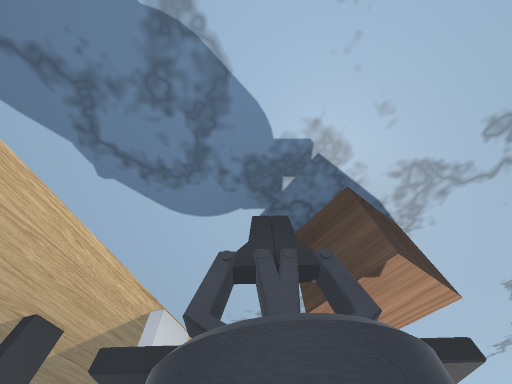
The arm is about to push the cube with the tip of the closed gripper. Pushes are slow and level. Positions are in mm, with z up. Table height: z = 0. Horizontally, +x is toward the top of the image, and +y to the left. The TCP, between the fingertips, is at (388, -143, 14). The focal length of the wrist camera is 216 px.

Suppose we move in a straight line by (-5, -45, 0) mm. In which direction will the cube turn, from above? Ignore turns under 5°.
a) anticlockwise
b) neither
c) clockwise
c

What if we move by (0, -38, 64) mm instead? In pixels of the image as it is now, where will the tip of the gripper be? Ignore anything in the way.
(418, 365)
